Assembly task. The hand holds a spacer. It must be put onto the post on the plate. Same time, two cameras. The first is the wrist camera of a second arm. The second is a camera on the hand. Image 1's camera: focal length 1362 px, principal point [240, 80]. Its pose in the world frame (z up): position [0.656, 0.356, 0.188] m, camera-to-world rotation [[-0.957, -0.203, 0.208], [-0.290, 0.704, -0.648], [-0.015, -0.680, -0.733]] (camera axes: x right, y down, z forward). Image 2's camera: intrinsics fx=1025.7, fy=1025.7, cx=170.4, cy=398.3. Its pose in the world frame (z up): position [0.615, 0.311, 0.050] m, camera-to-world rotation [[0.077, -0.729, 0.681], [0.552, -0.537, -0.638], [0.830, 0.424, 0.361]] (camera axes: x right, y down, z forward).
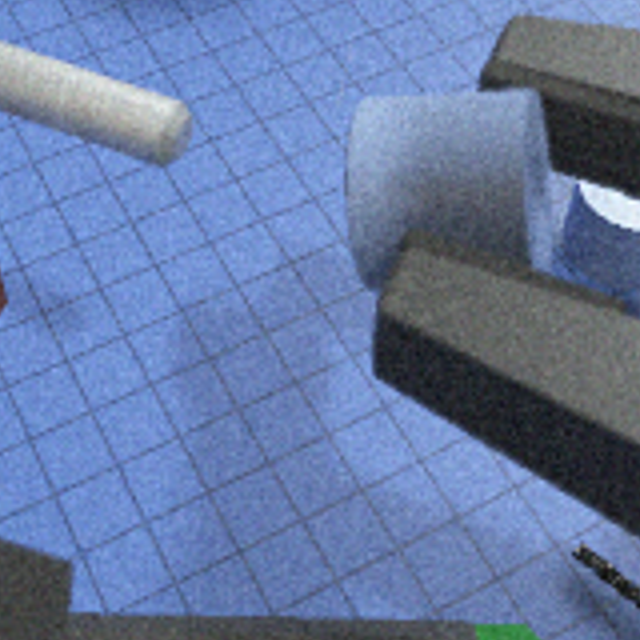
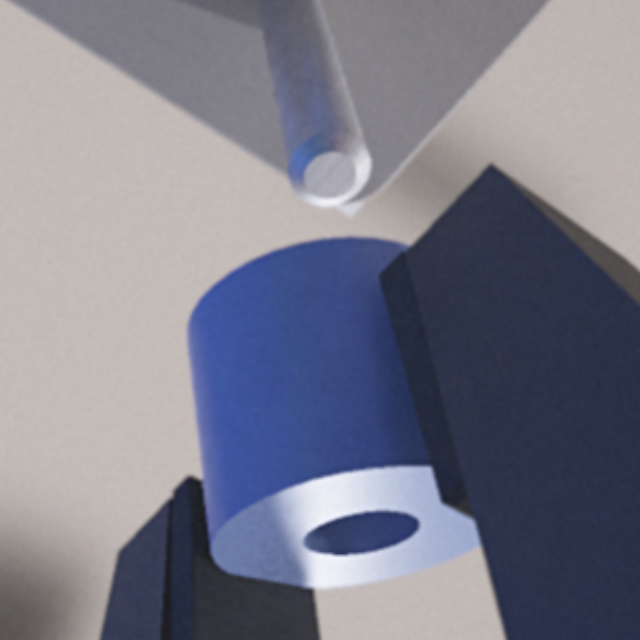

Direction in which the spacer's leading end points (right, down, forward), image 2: [-0.09, -0.86, 0.50]
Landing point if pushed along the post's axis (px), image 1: [195, 134]
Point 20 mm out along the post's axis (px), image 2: [364, 316]
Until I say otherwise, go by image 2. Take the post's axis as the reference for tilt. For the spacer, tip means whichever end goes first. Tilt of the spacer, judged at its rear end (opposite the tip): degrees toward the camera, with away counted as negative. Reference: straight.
-20°
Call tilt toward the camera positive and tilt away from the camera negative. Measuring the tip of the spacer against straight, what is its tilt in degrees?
+20°
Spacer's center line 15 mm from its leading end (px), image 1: [524, 190]
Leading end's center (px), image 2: [318, 318]
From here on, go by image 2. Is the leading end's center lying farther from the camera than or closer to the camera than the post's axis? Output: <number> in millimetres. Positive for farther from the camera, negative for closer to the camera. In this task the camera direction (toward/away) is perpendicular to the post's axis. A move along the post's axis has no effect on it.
0
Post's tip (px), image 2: [330, 176]
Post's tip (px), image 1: [183, 139]
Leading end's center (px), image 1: [369, 194]
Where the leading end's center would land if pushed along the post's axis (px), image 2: [294, 186]
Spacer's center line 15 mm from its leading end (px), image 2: [357, 514]
